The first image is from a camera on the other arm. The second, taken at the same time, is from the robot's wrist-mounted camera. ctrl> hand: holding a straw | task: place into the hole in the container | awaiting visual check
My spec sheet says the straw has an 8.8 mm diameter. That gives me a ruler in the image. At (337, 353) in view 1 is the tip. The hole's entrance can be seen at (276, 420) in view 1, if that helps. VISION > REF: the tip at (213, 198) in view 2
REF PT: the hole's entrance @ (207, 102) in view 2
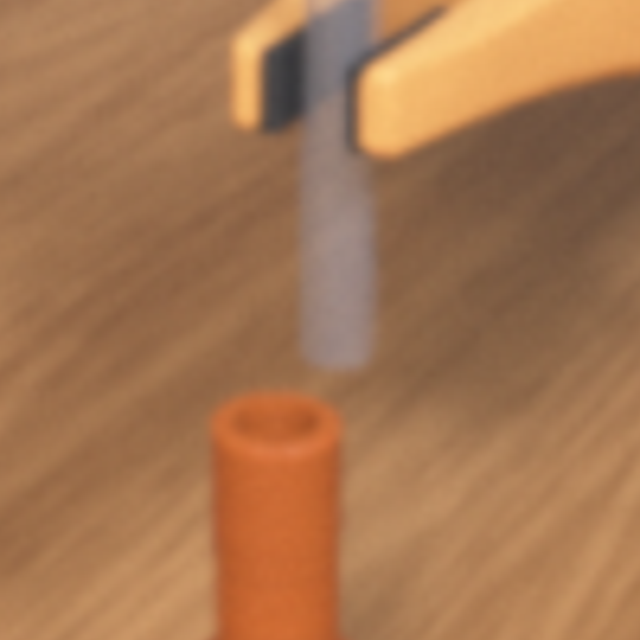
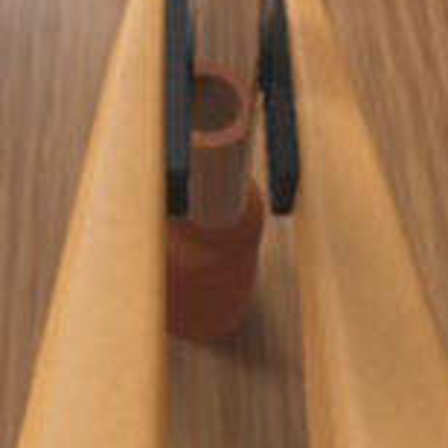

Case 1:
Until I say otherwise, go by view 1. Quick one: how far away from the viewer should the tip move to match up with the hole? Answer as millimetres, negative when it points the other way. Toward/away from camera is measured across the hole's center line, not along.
-14.8

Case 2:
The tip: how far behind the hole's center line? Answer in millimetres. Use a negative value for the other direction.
+14.8
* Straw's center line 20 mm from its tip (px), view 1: (339, 200)
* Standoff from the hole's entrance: 1.8 mm
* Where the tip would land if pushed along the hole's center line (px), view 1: (336, 366)
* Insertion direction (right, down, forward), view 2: [0.00, 0.64, 0.77]
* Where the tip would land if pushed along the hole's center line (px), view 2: (212, 204)
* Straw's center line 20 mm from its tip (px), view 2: (219, 124)
